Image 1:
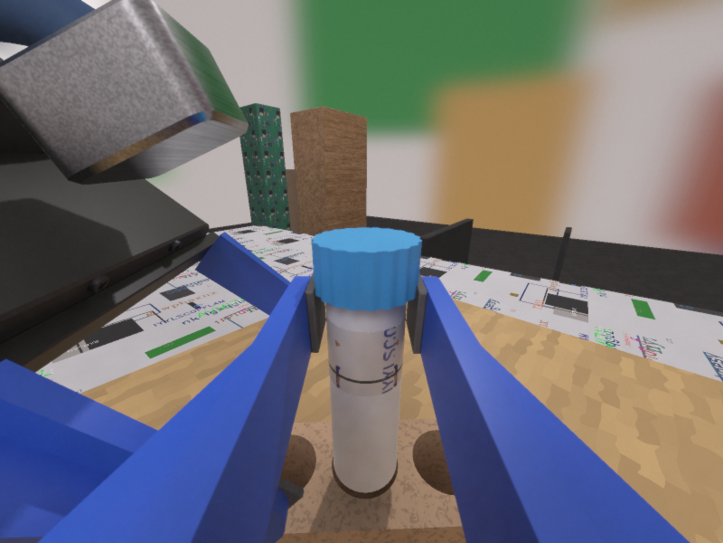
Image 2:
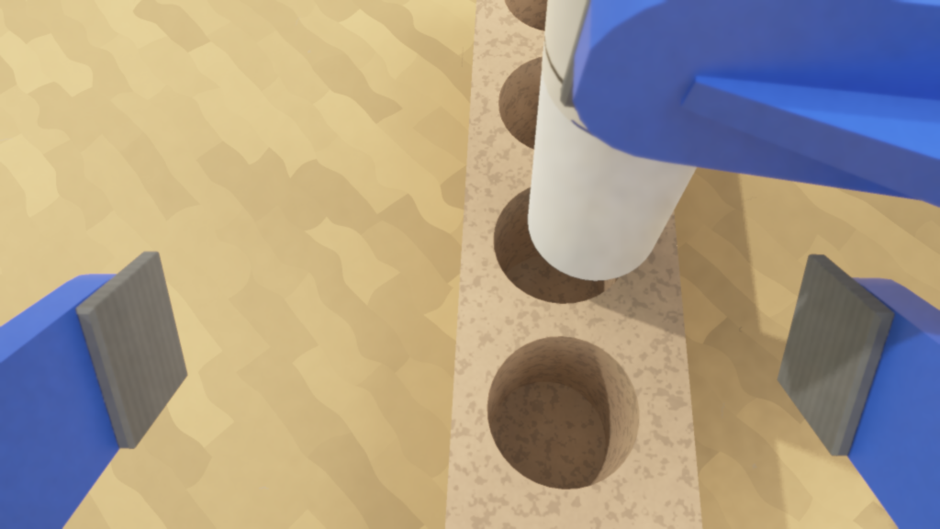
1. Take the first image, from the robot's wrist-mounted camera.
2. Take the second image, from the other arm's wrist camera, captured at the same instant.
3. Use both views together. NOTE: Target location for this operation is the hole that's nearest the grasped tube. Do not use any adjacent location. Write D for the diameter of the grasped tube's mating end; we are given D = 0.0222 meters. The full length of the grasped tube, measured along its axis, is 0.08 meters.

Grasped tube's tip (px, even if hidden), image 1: (364, 460)
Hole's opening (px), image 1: (364, 461)
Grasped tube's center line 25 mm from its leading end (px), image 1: (365, 405)
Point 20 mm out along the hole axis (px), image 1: (365, 422)
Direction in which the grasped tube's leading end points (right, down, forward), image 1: [0.00, 0.94, 0.34]
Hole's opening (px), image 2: (561, 239)
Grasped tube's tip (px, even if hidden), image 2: (591, 223)
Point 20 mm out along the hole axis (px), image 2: (572, 184)
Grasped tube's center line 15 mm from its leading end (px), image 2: (605, 178)
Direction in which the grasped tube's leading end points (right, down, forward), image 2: [0.04, 0.40, 0.92]
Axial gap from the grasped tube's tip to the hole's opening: 7.4 mm
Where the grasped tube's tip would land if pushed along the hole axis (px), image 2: (586, 241)
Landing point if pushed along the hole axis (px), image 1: (364, 474)
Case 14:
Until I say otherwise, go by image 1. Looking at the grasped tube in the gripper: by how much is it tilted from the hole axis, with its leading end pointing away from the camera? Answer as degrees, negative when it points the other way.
0
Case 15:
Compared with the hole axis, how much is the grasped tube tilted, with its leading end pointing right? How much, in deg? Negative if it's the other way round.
0
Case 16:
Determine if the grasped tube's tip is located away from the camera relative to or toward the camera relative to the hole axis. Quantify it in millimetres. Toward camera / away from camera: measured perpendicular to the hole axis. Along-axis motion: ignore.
Toward, 4.6 mm
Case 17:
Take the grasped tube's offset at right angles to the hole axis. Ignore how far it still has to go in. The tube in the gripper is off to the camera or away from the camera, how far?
To the camera, 4.6 mm.
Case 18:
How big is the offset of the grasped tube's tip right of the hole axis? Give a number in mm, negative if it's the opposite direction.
0.0
